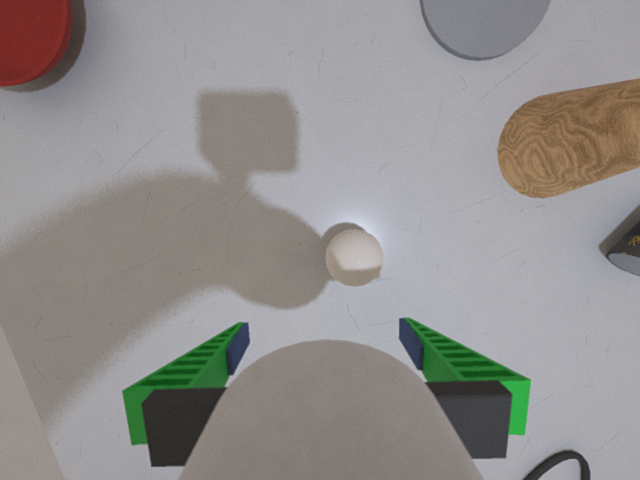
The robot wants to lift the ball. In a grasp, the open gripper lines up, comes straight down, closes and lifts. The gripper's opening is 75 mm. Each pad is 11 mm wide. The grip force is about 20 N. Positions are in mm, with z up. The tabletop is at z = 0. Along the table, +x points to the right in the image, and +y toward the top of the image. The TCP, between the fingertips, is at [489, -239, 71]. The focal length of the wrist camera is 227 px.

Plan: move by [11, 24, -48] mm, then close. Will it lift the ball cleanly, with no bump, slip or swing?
Yes.

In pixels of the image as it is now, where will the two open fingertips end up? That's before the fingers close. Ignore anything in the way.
[284, 262] and [391, 259]

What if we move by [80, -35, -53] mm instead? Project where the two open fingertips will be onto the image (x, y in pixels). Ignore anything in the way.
[379, 337] and [478, 334]

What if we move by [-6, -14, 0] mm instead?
[239, 357] and [385, 353]

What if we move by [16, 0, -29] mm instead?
[288, 306] and [407, 303]

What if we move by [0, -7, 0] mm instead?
[250, 345] and [397, 340]
